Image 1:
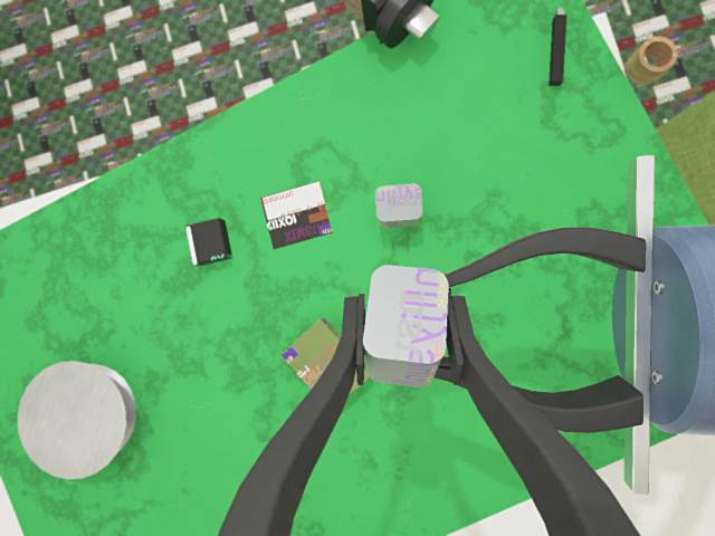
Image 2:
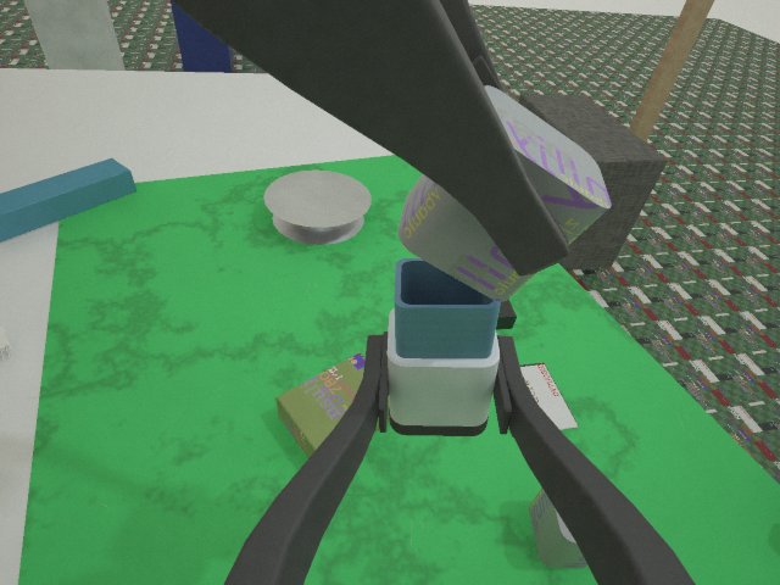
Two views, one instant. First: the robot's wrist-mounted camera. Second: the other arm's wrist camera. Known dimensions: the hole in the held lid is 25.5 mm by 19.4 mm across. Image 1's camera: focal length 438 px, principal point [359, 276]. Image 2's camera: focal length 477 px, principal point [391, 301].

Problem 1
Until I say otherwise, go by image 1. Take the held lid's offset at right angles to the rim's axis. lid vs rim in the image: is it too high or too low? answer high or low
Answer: high
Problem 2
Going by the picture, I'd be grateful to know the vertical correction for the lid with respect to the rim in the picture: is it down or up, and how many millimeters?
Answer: Down, 2 mm
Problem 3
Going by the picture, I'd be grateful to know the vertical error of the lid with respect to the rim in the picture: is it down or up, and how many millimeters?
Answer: Up, 2 mm
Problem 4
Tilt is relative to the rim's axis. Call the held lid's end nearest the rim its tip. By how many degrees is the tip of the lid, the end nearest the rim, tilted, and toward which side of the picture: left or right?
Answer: 3° to the left
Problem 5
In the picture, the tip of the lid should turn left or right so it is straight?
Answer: right
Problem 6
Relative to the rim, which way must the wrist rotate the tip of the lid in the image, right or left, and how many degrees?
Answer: Right, 3 degrees
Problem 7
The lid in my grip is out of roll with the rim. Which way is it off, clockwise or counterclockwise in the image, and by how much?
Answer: Clockwise, by 7°.
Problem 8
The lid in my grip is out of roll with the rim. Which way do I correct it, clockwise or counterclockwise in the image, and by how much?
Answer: Counterclockwise, by 7°.
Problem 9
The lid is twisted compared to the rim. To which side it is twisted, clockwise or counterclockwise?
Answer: Clockwise
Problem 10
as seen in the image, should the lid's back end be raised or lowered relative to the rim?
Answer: it should be lowered.
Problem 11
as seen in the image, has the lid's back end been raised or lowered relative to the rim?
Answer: it's been raised.
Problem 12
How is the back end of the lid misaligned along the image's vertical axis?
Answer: Tilted up
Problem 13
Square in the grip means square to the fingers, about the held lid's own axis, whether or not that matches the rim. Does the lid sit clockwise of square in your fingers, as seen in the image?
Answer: Yes
